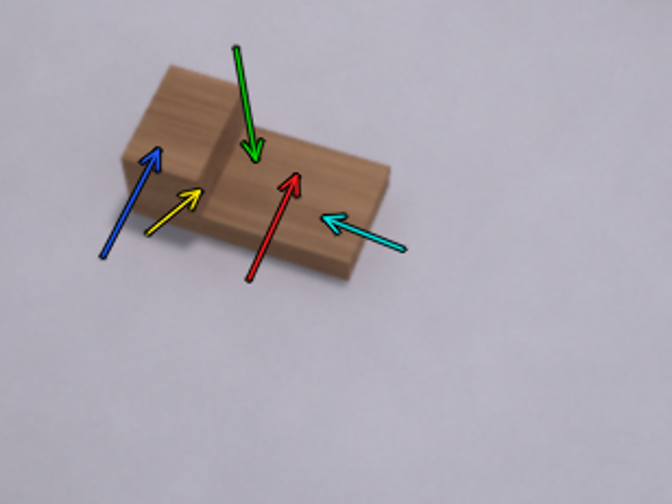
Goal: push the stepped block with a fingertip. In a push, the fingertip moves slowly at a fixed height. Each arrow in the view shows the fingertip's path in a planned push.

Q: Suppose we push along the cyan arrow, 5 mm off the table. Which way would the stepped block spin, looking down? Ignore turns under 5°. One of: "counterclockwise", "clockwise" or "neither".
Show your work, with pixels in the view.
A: The push goes from (403, 249) to (324, 218).
In the view, it goes mostly left.
The center of mass is at (232, 171). Projected to the push's height, it's at (233, 183).
The push's line passes through the center of mass.
Pushing left, through the center of mass, slides it with almost no turn.
Answer: neither
